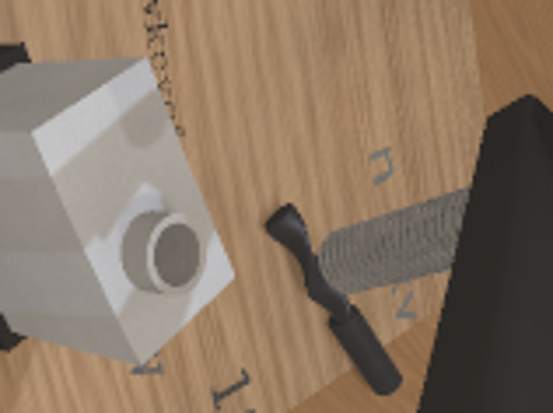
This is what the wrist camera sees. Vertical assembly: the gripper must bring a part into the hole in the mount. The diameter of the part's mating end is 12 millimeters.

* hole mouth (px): [177, 254]
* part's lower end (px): [344, 261]
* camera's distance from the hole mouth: 21.0 cm
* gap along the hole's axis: 41 mm
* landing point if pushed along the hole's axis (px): [183, 244]
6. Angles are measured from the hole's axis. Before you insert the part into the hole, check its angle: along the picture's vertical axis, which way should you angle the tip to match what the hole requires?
Up
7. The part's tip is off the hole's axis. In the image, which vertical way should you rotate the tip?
Up
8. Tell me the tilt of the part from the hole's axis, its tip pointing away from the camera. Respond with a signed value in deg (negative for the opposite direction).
17.3
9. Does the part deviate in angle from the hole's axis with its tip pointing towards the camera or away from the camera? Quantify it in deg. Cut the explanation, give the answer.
17.3° away
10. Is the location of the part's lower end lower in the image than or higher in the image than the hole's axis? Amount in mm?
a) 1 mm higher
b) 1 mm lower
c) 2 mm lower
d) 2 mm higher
d
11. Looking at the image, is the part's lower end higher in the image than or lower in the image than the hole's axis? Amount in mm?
2 mm higher
